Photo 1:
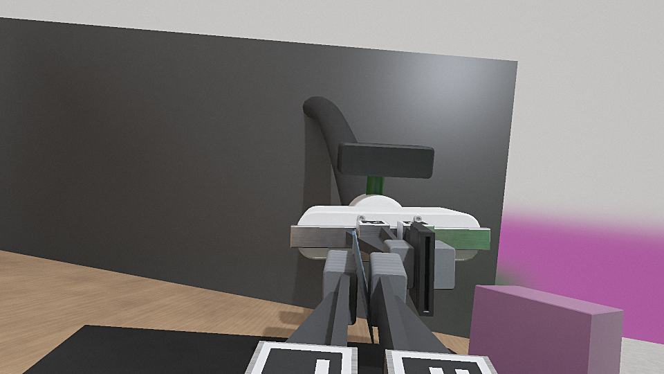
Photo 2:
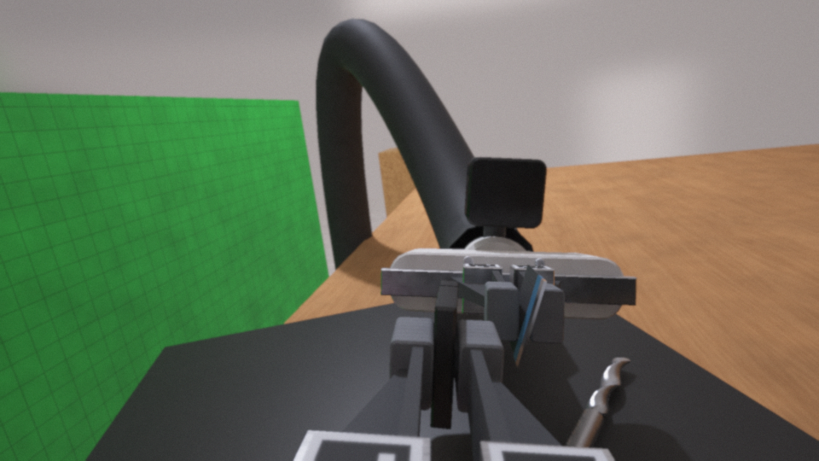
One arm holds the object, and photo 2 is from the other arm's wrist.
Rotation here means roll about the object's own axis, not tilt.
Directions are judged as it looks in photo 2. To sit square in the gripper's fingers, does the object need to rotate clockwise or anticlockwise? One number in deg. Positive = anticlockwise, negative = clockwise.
14
